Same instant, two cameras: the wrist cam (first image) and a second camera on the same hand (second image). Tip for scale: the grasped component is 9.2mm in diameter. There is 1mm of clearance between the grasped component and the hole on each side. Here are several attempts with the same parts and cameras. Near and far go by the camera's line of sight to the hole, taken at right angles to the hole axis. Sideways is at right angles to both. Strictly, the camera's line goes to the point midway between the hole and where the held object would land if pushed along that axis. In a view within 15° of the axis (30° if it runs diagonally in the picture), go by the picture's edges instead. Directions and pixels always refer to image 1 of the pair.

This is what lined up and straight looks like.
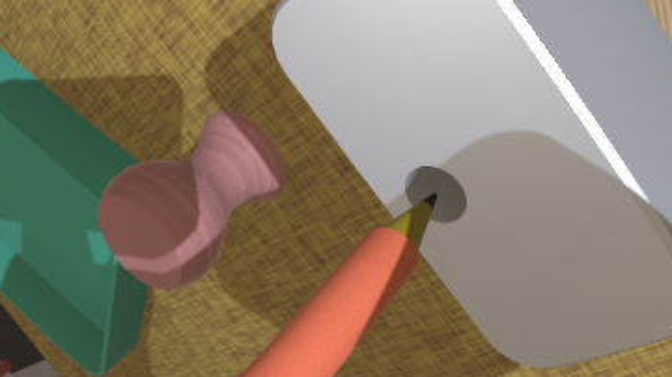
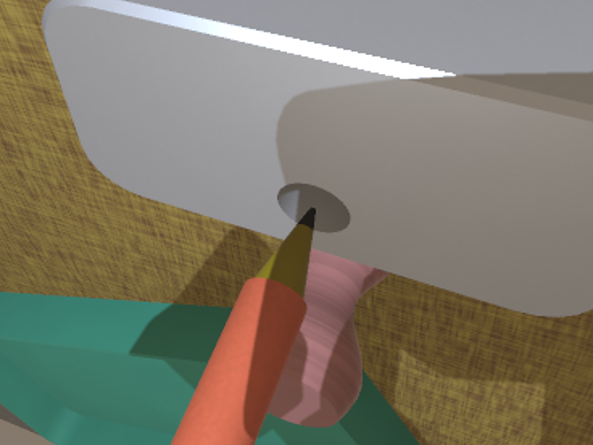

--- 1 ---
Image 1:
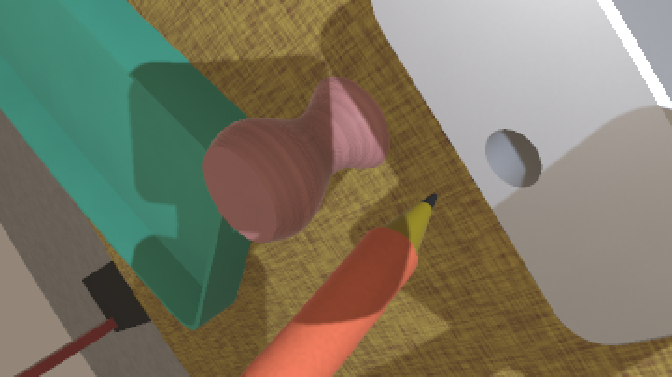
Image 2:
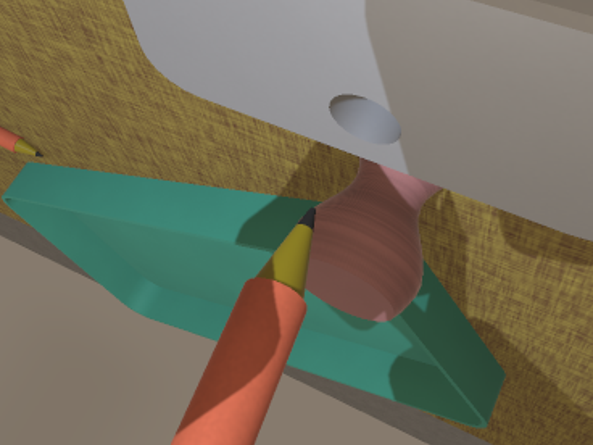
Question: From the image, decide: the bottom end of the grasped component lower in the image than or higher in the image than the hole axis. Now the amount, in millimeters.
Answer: 4.1 mm higher
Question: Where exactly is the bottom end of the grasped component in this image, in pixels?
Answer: (434, 195)
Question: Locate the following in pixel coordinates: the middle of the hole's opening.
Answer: (513, 158)
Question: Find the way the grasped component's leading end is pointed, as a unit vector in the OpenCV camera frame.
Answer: [0.54, -0.38, 0.75]

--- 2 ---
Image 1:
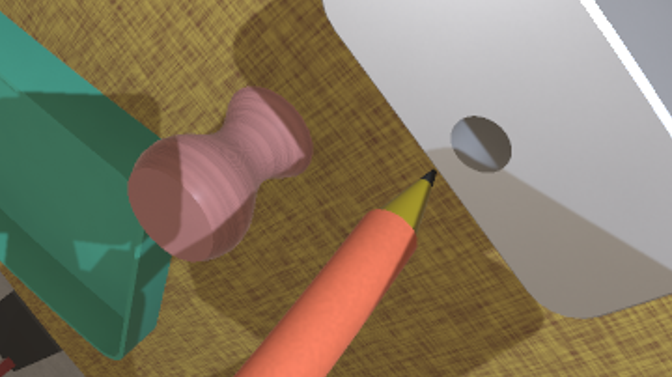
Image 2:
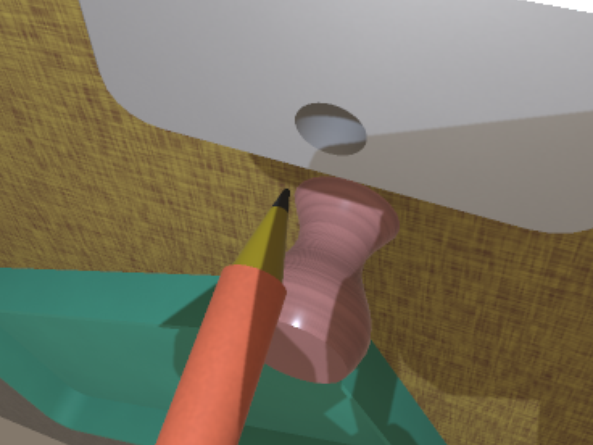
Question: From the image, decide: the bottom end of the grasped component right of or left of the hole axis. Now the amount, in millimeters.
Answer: 3.5 mm left
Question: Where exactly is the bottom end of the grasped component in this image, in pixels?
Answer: (434, 171)
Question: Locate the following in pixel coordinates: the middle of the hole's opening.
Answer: (480, 145)
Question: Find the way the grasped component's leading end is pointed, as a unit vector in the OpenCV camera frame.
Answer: [0.53, -0.45, 0.72]
